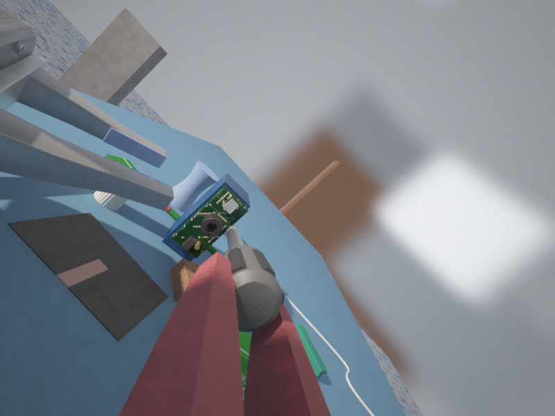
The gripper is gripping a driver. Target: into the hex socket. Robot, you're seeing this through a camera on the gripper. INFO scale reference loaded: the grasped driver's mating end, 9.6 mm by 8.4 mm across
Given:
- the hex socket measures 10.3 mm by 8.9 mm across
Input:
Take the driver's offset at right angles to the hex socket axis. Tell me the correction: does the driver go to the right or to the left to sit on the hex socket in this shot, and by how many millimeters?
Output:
To the left, 17 millimeters
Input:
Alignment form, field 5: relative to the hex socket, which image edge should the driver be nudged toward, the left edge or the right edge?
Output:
Left edge
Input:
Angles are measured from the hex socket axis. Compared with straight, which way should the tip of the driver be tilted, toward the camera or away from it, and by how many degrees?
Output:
Toward the camera, 13°
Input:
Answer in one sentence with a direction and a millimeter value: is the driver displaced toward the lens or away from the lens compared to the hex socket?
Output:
It is displaced 4 mm toward the lens.
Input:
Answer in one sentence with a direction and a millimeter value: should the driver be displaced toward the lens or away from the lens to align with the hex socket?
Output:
It should be displaced 4 mm away from the lens.
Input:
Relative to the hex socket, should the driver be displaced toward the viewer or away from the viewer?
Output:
Away from the viewer
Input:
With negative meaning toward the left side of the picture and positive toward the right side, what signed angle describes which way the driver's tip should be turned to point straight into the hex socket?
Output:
+2°
